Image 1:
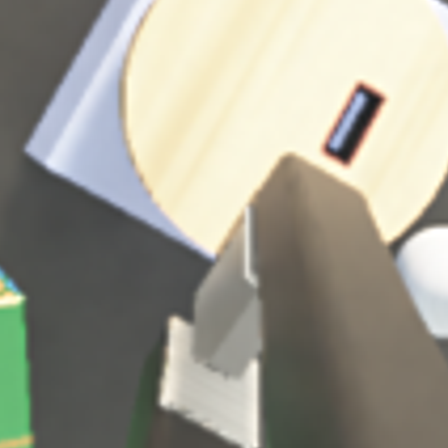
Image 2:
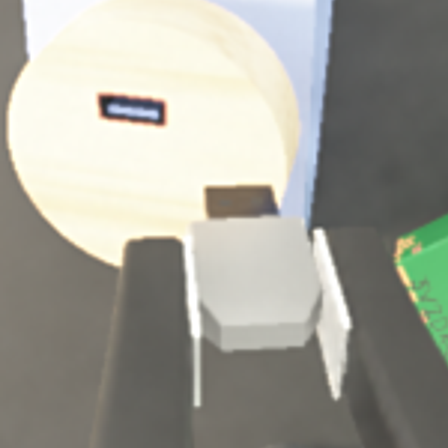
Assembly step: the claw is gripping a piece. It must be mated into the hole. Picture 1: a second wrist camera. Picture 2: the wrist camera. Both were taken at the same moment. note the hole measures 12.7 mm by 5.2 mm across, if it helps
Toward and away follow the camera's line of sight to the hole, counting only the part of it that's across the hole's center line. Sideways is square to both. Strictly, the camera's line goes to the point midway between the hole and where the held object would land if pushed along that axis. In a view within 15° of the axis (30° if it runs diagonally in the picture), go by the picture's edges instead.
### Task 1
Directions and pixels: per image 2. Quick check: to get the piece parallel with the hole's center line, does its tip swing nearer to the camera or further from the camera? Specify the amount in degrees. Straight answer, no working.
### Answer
nearer, 8 degrees
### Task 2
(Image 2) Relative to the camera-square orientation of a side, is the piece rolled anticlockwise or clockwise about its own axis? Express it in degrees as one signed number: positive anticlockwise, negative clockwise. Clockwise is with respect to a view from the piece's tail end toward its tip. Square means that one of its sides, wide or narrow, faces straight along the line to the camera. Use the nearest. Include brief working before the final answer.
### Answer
Across its tip, its midline runs from [202, 196] to [271, 193]
Square to the camera, that would run from [203, 201] to [271, 188]
So it's rolled about 10° clockwise
Answer: -10
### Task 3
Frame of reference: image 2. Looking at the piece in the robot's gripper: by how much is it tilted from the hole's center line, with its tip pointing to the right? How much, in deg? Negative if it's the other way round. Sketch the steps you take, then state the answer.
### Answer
Tip at [237, 194]
30 mm back along its center line: [258, 306]
If it were straight, that would be at [192, 301]
The difference has a component of 59.4 px to the right
At about 6.76 px/mm, that's 59.4 / 6.76 = 8.8 mm
Its tail end leans asin(8.8 / 30) = 17° that way, so its tip points to the left
Answer: -17
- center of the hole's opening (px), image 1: [353, 124]
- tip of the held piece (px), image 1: [249, 224]
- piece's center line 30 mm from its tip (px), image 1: [248, 313]
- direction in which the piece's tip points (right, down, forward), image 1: [0.10, -0.33, 0.94]
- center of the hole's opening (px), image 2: [132, 109]
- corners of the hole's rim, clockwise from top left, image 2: [98, 92], [165, 100], [165, 126], [99, 117]
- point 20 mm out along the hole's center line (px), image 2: [93, 164]
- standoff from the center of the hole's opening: 9.6 mm
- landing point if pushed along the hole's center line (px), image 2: [249, 166]
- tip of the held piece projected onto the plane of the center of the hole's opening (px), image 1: [238, 217]
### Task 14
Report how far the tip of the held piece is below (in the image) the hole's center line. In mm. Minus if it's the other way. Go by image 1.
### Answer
14.7
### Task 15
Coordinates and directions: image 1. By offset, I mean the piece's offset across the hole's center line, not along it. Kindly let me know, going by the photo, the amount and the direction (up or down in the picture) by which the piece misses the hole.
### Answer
Down, 14.7 mm
